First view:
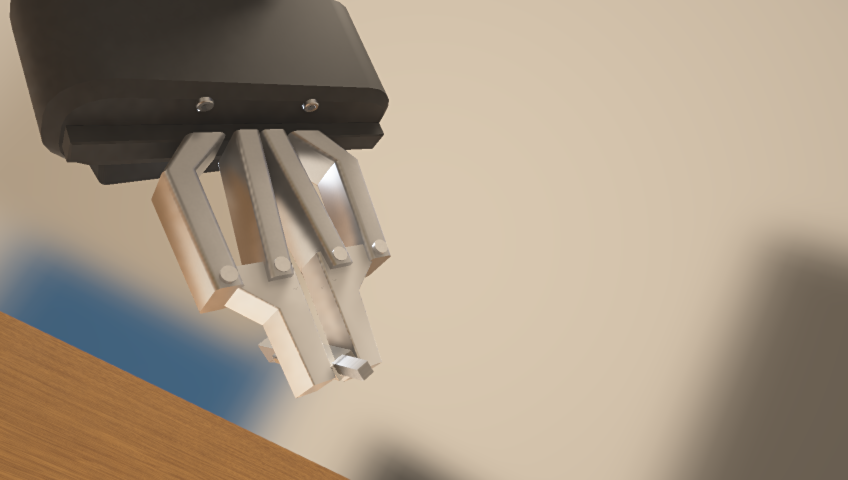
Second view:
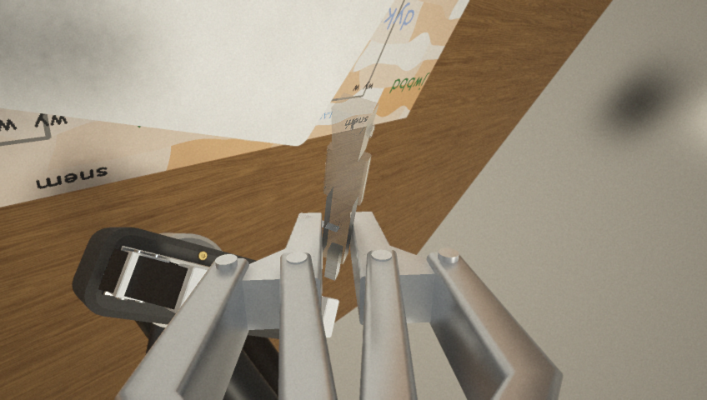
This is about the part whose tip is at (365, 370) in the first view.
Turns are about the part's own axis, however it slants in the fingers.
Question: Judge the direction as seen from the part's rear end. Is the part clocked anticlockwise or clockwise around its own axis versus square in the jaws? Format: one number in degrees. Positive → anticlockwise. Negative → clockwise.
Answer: -24

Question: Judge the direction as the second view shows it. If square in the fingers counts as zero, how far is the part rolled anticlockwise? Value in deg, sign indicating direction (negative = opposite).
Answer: -24

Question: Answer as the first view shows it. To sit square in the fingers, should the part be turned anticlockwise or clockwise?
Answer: Clockwise

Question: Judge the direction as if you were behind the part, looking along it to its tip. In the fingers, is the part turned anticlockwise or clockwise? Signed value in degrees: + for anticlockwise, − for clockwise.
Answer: -24
